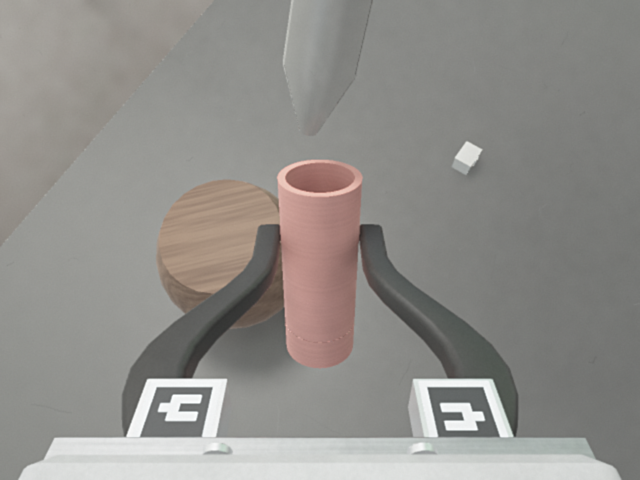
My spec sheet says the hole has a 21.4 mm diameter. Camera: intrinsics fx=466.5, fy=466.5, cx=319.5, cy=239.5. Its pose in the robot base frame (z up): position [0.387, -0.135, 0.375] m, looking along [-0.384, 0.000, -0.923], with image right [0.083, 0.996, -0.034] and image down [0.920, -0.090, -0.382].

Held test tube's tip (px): (307, 132)
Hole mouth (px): (319, 176)
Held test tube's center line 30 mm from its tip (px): (327, 24)
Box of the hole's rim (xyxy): [285, 162, 354, 192]
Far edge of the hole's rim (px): (319, 162)
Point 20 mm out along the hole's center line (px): (319, 112)
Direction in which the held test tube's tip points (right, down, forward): [-0.19, 0.82, 0.54]
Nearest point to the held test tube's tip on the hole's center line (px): (319, 135)

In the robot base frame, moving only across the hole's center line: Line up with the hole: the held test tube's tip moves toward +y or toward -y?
+y

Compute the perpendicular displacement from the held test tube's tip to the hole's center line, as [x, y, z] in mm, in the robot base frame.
[2.5, 3.4, 1.4]

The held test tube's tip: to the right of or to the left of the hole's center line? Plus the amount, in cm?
Left, 0.35 cm

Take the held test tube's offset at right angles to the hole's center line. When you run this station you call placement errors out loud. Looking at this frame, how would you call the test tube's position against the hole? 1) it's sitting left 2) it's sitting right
1

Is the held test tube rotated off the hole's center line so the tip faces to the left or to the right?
Left

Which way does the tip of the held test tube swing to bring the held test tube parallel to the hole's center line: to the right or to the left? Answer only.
Right

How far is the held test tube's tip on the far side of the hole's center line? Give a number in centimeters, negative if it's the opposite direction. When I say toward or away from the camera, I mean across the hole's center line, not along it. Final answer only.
0.27

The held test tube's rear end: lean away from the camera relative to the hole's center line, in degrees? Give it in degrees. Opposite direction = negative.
-0.6

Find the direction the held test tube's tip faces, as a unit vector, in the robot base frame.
[0.53, -0.26, -0.81]

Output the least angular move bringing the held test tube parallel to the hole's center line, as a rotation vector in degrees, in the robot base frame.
[9, -1, 6]
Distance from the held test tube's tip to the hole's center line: 0.44 cm
